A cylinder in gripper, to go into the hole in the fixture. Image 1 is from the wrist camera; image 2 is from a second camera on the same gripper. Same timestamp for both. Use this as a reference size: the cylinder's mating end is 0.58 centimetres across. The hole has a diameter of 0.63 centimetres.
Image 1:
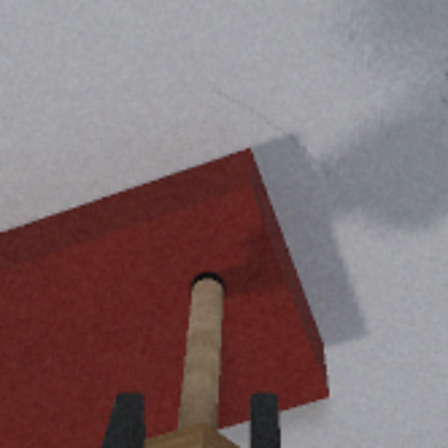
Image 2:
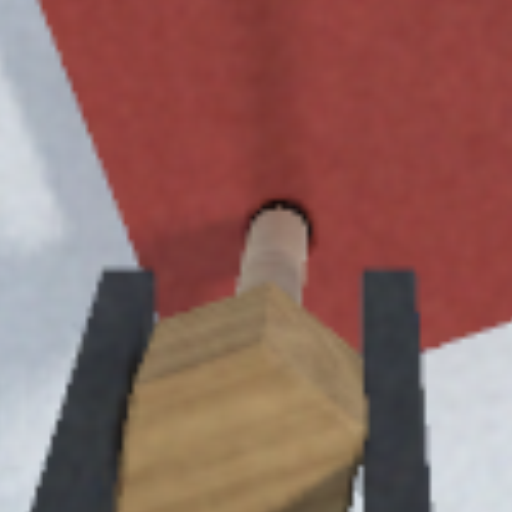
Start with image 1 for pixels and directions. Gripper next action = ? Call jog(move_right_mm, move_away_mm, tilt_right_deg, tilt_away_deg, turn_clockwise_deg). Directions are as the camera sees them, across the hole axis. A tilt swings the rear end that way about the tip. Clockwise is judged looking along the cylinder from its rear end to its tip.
jog(0.0, 0.2, 0, 0, 0)
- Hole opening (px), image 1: (207, 289)
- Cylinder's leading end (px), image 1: (207, 292)
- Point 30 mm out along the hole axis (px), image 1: (201, 373)
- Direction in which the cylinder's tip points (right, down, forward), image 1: [0.00, -0.49, 0.87]
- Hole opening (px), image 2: (279, 231)
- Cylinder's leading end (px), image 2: (278, 236)
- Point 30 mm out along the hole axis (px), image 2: (266, 302)
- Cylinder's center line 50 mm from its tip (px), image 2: (254, 376)
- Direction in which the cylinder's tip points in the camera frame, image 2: [0.00, -0.17, 0.99]
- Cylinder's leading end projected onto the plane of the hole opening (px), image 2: (279, 233)
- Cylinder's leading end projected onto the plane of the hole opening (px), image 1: (208, 288)
